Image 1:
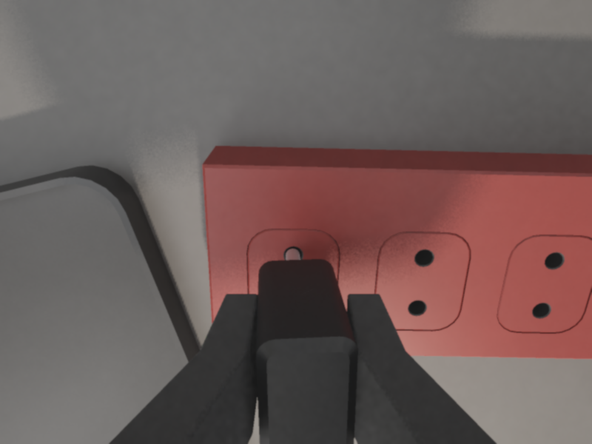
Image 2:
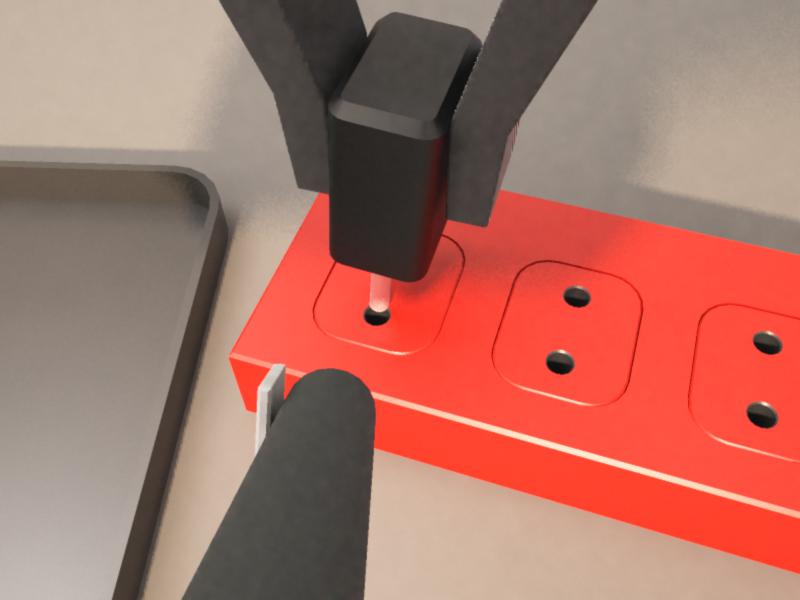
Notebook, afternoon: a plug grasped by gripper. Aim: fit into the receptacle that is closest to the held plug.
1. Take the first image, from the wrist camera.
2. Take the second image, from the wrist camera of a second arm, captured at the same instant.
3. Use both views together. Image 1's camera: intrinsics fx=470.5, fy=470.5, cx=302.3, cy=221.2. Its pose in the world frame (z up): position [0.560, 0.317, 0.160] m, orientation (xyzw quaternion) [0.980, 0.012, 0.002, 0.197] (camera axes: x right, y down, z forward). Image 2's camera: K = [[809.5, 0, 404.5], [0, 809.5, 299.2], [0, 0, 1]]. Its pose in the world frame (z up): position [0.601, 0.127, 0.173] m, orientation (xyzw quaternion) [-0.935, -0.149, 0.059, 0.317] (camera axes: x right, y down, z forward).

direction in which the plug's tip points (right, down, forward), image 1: [-0.07, -0.35, 0.93]
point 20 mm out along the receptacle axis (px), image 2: (387, 225)
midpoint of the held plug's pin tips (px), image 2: (391, 275)
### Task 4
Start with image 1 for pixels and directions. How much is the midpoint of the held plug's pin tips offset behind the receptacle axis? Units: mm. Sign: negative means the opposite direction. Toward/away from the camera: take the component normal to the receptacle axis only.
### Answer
-1
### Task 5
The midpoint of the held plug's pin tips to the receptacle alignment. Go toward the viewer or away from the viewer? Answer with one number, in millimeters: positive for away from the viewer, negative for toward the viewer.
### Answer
1
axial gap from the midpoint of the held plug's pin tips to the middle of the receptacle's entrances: 2 mm
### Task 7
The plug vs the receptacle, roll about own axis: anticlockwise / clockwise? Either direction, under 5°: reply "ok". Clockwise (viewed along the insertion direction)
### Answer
ok
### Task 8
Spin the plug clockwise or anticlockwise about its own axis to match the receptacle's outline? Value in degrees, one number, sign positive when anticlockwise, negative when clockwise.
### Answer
-1
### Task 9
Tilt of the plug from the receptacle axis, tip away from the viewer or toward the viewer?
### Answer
away
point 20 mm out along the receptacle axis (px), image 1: (291, 315)
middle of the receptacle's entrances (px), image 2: (390, 283)
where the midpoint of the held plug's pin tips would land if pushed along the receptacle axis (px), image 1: (292, 278)
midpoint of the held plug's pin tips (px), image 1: (292, 280)
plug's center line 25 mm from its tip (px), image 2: (398, 198)
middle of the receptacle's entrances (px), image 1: (292, 281)
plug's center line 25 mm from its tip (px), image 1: (297, 323)
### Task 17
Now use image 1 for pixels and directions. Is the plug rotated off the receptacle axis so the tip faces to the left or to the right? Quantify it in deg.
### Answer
4° left
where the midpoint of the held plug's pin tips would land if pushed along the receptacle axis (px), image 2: (392, 280)
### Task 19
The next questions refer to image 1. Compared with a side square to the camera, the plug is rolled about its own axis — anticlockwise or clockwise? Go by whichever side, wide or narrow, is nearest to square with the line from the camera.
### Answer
clockwise
